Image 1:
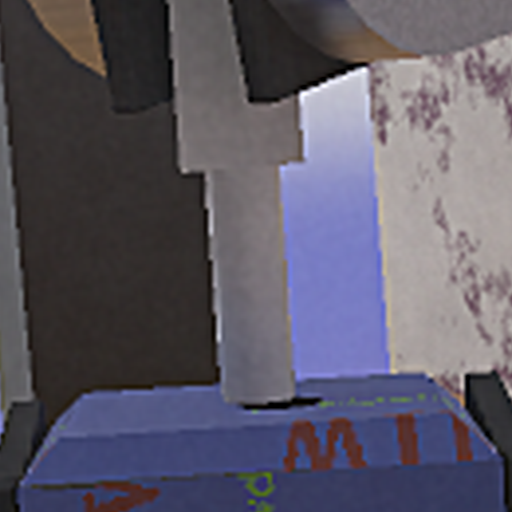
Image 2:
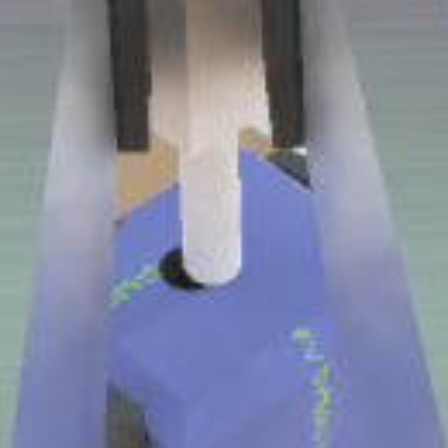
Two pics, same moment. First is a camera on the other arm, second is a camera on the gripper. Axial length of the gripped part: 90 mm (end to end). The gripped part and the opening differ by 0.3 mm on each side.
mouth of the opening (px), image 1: x=280, y=403
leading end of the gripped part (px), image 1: x=259, y=398
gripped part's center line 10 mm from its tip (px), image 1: x=245, y=214
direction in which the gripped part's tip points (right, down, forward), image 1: [0.08, 0.99, 0.11]
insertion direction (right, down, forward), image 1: [0.07, 0.99, 0.12]
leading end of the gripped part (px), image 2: x=212, y=265
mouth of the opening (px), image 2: x=191, y=267
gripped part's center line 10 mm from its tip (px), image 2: x=208, y=151
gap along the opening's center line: 0.2 mm
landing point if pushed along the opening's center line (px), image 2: x=212, y=267
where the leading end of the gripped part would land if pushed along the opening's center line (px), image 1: x=259, y=401
